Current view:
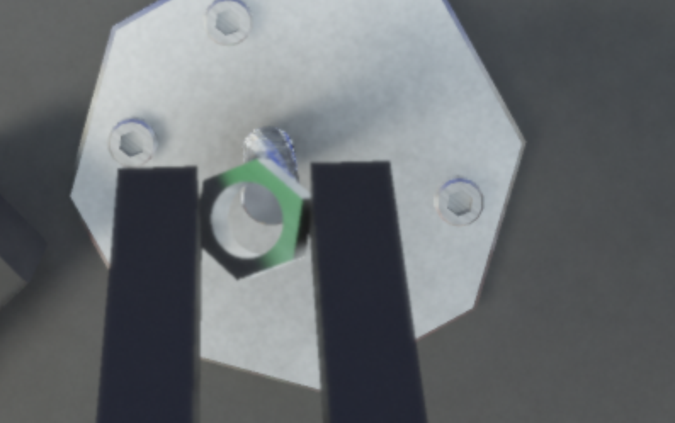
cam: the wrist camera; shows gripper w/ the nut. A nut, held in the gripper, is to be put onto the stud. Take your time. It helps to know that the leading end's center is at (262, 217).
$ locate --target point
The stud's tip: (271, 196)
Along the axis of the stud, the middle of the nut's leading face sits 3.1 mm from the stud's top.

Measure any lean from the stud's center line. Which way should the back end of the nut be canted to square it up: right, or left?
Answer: It should be canted right.

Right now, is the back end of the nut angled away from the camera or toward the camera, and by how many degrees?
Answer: Toward the camera, 15 degrees

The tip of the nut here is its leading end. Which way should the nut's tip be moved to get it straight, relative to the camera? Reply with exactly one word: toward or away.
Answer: toward

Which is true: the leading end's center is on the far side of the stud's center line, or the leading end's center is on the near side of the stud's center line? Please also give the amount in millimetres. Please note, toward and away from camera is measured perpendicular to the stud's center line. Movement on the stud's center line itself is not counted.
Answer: 1.2 mm to the far side

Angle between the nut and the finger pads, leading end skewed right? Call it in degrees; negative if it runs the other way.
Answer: 16
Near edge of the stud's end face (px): (269, 167)
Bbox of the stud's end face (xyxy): [241, 167, 300, 226]
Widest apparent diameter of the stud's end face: 59 px
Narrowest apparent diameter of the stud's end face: 58 px
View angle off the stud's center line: 15°
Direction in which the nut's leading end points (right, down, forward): [0.29, 0.17, 0.94]
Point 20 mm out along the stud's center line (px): (275, 259)
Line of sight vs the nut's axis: 16°
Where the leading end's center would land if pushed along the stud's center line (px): (261, 209)
